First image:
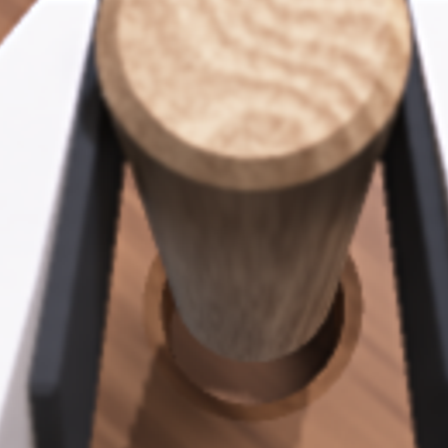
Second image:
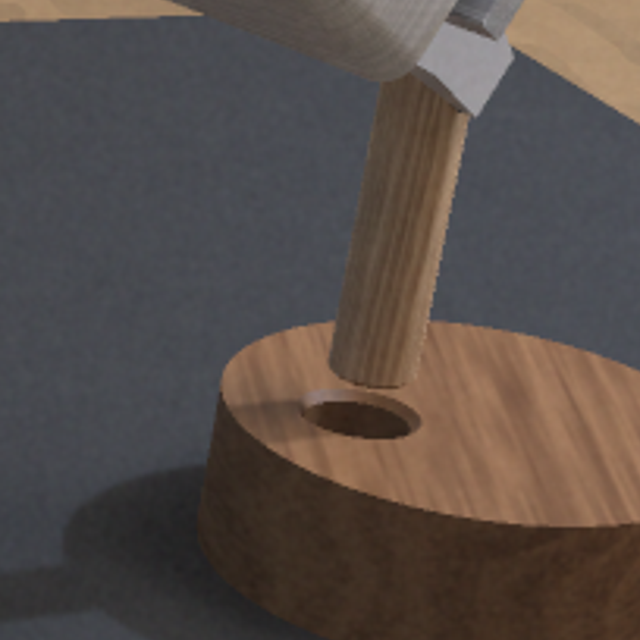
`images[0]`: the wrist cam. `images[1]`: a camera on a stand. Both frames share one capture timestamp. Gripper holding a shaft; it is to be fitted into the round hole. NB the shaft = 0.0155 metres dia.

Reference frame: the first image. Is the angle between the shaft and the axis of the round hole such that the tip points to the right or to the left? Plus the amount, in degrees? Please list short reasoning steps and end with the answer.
Tip at (253, 279)
50 mm back along its center line: (253, 142)
If it were straight, that would be at (254, 143)
The difference has a component of 0.5 px to the left
At about 15.93 px/mm, that's 0.5 / 15.93 = 0.0 mm
Its upper end leans asin(0.0 / 50) = 0° that way
Final answer: 0°
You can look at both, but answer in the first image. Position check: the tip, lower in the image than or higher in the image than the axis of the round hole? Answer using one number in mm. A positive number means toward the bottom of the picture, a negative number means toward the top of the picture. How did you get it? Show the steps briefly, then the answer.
Tip at (253, 279), round hole at (253, 303)
Gap along the axis ≈ 7.2 mm
Pushed straight in, it lands at (253, 291)
Its miss has a component of 12.4 px toward the top of the picture
Scale that way ≈ 10.24 px/mm
Offset = 12.4 / 10.24 = 1.2 mm
Final answer: -1.2
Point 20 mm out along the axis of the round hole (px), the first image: (253, 268)
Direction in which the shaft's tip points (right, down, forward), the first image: [-0.02, 0.43, 0.90]
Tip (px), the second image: (370, 374)
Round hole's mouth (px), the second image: (358, 413)
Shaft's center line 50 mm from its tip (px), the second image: (424, 102)
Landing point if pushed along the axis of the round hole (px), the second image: (363, 412)
